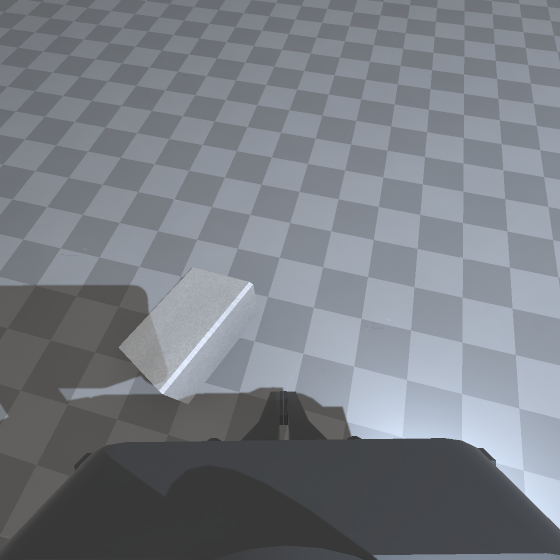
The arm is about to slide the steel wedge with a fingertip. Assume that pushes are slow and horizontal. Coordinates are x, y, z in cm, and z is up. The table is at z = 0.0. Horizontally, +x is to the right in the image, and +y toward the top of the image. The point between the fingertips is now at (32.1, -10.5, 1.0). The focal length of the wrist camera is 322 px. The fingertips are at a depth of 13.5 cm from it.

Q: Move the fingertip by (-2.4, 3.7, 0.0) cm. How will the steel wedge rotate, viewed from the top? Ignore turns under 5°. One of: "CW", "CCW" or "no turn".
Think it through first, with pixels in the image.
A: The push goes from (283, 395) to (233, 312).
In the image, it goes mostly up.
The center of mass is at (195, 330).
The push's line passes right of the center of mass.
Pushing up, right of the center of mass, turns it counterclockwise.
Answer: CCW

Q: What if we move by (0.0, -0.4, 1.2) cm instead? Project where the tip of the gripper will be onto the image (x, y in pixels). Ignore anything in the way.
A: (283, 403)

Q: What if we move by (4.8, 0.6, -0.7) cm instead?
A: (390, 383)

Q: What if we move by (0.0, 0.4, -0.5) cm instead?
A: (283, 386)

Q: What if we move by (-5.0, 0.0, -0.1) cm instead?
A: (165, 395)

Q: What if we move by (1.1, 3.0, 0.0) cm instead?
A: (307, 326)
